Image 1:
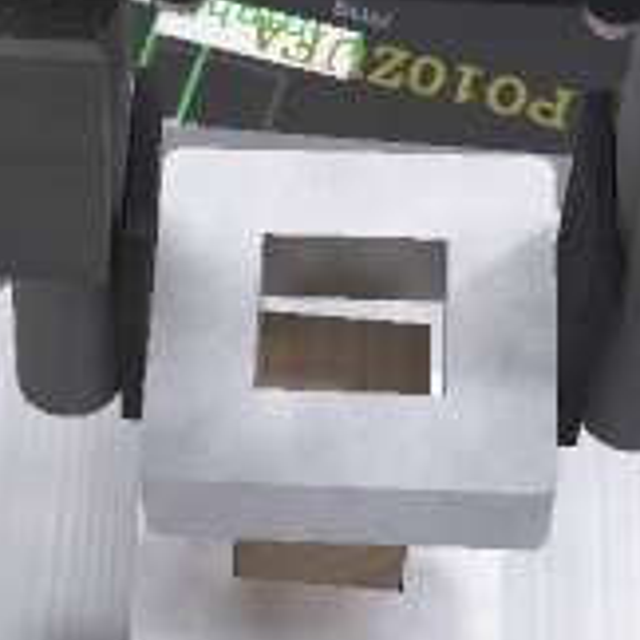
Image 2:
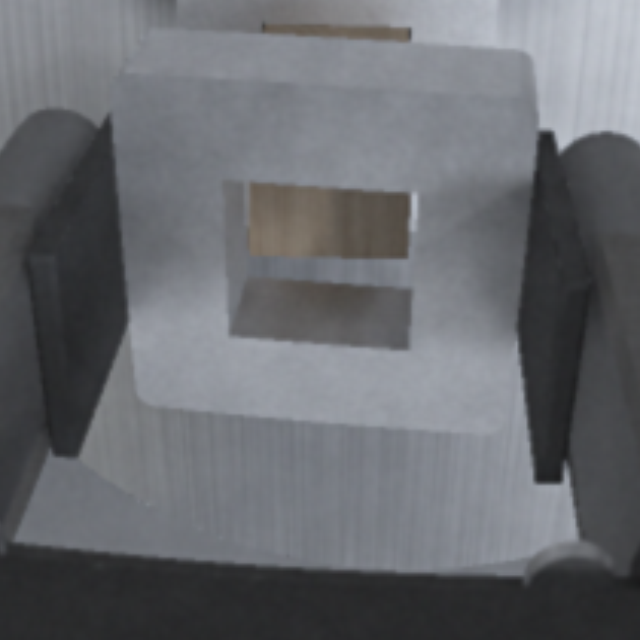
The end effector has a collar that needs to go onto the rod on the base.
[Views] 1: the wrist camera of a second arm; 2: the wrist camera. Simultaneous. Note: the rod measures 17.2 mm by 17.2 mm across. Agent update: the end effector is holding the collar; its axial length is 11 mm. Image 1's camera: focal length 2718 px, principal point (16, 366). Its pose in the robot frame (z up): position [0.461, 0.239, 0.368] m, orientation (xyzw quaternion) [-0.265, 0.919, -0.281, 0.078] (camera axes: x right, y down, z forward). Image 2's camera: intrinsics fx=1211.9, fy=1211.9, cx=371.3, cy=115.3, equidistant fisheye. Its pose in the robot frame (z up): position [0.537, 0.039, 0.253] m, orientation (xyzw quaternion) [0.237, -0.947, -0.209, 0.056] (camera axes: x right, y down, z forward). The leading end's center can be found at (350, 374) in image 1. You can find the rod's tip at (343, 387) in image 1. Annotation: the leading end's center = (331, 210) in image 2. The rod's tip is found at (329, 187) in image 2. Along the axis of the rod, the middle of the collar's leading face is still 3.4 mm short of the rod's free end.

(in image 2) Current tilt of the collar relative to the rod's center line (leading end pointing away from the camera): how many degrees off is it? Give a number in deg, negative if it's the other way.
-2
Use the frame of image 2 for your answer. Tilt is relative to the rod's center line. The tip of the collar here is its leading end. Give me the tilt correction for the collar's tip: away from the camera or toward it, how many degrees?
Away from the camera, 2°
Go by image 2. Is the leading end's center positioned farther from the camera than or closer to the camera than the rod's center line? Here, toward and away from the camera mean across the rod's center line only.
farther
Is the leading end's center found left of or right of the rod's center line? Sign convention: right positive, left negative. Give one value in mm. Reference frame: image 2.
+0.3
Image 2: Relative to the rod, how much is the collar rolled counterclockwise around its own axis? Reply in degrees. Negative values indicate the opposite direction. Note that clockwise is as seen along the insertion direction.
0
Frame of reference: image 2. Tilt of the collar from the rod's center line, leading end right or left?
right
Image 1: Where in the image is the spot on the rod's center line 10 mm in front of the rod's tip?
(354, 330)
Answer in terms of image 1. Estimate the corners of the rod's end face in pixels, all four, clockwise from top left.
(261, 310), (431, 324), (429, 467), (253, 452)
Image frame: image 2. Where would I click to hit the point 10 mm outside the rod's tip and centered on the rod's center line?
(327, 236)
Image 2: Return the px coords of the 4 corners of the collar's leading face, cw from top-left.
(139, 25), (536, 49), (503, 370), (160, 343)
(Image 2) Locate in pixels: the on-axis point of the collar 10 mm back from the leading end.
(319, 263)
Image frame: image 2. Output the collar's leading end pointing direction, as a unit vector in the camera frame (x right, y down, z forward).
[0.08, -0.44, 0.89]
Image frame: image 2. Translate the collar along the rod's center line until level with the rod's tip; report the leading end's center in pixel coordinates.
(332, 194)
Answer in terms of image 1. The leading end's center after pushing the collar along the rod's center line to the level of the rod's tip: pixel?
(346, 393)
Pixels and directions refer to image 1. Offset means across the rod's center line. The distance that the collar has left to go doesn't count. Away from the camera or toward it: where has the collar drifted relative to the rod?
Toward it
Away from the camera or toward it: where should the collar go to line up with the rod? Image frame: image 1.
Away from it
